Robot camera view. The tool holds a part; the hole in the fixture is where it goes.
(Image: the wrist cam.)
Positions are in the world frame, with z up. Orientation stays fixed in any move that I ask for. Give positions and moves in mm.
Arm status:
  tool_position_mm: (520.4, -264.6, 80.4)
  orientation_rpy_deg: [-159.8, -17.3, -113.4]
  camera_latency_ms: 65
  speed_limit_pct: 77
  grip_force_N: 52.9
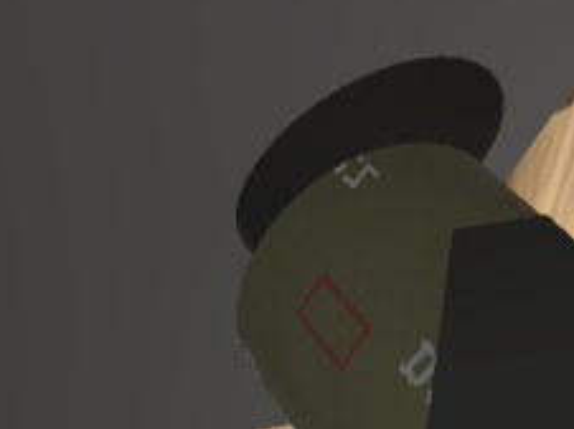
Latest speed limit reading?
77%

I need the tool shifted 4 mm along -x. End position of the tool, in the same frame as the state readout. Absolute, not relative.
(516.4, -264.6, 80.4)
